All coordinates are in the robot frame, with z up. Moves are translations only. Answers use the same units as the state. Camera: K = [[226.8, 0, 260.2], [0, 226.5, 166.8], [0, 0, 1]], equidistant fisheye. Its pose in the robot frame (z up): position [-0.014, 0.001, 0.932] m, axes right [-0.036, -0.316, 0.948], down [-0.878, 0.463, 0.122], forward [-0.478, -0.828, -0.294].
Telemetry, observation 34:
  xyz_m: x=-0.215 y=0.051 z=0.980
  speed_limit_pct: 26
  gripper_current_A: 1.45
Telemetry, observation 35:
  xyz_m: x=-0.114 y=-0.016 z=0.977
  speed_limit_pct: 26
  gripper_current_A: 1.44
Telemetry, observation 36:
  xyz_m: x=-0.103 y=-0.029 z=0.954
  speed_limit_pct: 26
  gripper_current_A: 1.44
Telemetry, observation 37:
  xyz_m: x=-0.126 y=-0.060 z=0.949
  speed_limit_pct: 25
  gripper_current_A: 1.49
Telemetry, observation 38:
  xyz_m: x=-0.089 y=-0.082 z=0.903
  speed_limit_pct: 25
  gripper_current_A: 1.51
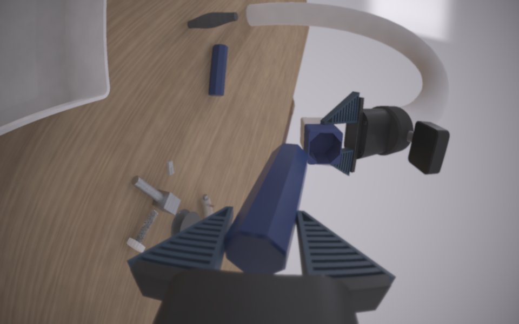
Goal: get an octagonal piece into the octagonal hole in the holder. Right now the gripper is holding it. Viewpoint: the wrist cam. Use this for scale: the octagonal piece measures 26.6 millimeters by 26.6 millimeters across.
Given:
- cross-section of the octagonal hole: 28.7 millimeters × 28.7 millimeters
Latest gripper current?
1.51 A
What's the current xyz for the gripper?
x=-0.089 y=-0.082 z=0.903
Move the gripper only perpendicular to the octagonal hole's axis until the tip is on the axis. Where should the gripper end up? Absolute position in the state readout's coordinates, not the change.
x=-0.091 y=-0.091 z=0.936
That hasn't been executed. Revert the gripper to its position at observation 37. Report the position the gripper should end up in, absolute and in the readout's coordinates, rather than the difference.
x=-0.126 y=-0.060 z=0.949
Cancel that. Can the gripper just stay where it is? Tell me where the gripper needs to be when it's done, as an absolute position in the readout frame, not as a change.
x=-0.089 y=-0.082 z=0.903
